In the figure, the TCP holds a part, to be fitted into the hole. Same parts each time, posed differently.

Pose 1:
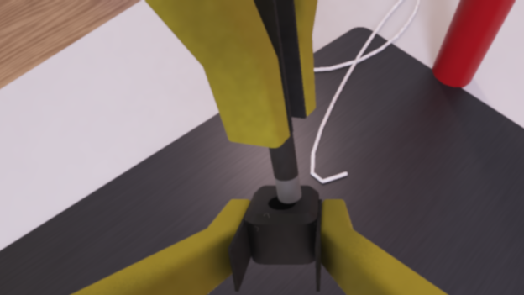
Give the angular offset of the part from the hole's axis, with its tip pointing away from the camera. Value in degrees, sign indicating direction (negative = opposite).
7

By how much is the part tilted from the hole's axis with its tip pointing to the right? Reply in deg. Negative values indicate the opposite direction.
4
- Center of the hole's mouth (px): [282, 202]
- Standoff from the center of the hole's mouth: 0.07 cm

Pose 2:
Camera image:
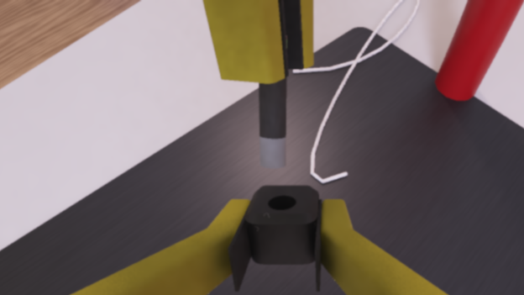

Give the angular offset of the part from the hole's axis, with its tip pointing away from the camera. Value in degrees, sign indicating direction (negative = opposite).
-8

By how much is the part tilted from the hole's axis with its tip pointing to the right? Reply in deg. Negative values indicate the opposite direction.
-5
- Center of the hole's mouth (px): [282, 202]
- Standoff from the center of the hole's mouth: 1.21 cm
